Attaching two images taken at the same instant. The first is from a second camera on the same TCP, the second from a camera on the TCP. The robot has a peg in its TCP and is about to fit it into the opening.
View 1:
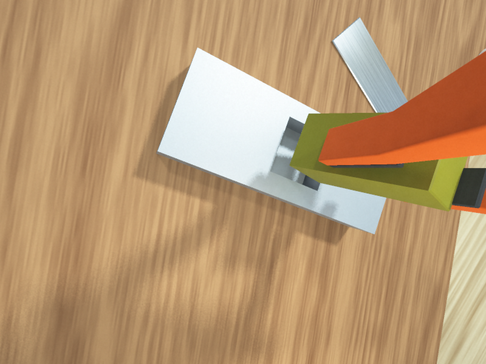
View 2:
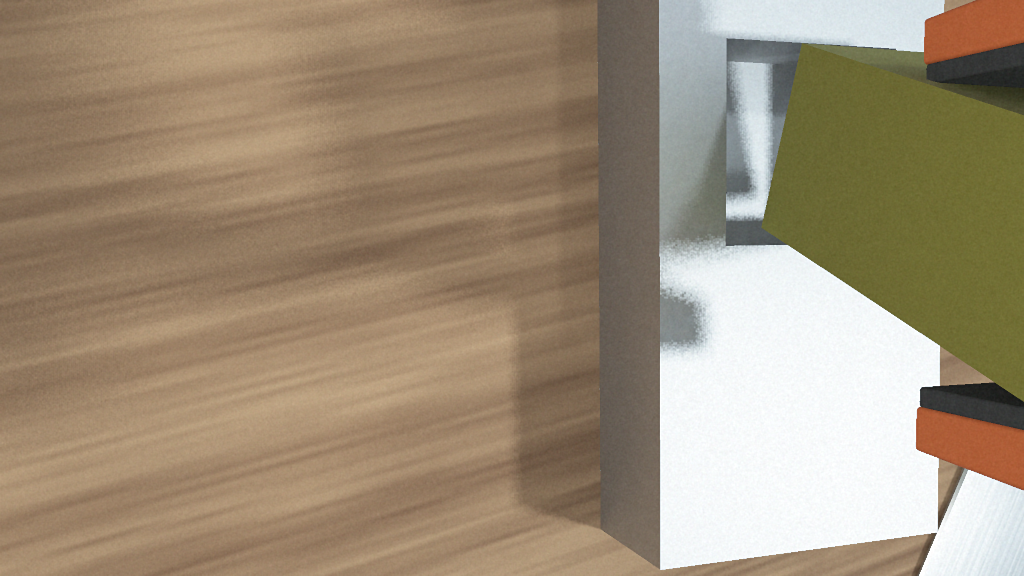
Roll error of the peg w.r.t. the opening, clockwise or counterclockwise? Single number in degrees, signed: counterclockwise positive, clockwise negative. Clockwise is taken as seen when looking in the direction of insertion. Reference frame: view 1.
-0.7
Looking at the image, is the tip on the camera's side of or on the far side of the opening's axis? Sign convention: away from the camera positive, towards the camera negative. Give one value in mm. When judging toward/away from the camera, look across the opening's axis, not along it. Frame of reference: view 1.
1
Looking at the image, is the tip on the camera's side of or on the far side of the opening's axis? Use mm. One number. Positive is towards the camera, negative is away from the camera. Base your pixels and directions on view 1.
-1
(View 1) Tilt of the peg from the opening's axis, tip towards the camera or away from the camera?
Towards
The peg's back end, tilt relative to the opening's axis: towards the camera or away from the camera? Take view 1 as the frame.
Away
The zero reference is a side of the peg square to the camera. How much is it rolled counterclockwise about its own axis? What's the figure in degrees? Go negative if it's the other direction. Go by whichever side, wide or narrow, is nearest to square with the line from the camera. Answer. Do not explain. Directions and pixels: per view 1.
-18.4
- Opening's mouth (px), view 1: (303, 154)
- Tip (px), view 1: (313, 150)
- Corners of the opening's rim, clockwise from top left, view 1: (289, 116), (335, 139), (317, 191), (270, 171)
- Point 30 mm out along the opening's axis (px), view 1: (349, 151)
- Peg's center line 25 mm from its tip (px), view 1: (368, 156)
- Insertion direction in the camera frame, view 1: [-0.33, -0.05, 0.94]
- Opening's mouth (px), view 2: (813, 144)
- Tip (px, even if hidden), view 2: (857, 140)
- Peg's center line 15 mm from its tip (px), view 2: (937, 175)
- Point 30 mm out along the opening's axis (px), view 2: (991, 118)
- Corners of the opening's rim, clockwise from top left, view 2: (726, 38), (896, 48), (894, 243), (726, 245)
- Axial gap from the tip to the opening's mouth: 6 mm
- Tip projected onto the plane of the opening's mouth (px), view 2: (825, 145)
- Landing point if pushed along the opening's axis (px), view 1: (305, 150)
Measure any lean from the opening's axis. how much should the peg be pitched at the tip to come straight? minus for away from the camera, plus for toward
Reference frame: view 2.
+3.9°
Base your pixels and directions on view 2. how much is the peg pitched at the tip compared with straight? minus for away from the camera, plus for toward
-3.9°
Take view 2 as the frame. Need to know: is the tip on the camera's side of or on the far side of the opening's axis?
Far side
